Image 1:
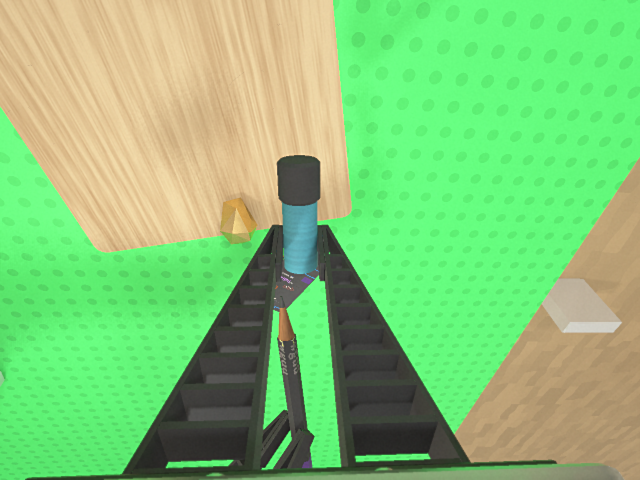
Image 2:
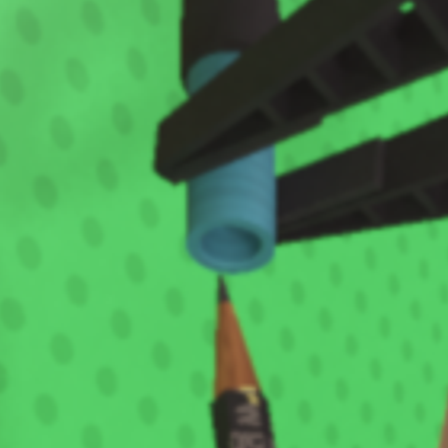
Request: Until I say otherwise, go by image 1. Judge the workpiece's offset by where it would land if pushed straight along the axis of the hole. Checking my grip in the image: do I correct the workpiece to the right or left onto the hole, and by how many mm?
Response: Right, 11 mm

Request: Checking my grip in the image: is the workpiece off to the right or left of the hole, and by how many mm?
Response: Left, 11 mm

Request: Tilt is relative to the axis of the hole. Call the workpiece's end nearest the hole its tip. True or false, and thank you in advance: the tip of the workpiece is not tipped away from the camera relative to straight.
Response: False

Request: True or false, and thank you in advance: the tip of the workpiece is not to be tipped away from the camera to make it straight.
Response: True

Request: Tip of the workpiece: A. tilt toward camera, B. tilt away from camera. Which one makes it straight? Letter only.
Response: A

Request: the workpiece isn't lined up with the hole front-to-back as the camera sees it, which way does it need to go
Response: back, away from the camera

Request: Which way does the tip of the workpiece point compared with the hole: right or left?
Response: Left

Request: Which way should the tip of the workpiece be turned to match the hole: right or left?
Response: Right

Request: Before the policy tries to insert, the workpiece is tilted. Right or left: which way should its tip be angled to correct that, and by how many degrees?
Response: Right, 4 degrees
